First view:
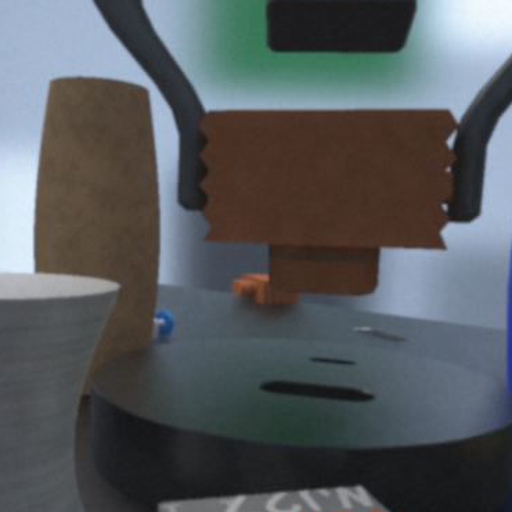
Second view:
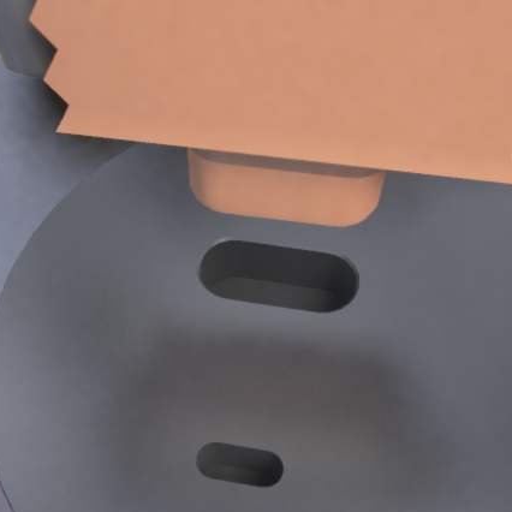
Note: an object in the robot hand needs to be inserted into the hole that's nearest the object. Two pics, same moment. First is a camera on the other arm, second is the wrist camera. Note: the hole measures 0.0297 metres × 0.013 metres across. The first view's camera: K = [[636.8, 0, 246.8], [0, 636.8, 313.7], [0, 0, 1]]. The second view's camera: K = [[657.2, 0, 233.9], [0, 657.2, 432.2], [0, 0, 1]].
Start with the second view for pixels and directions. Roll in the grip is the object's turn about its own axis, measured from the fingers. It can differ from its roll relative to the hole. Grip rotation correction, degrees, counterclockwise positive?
+3.9°

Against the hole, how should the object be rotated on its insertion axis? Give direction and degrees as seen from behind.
Clockwise 2.1°

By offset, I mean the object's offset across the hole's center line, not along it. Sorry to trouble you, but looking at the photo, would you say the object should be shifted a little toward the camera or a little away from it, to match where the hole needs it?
away

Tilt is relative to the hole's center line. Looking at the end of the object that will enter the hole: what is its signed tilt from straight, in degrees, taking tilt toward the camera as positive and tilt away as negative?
10.4°

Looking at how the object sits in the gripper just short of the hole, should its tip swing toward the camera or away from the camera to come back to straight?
Its tip should swing 10.4° away from the camera.

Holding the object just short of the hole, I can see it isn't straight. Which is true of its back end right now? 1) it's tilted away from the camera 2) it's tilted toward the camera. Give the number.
1

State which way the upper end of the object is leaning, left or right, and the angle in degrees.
Right, 1.7 degrees
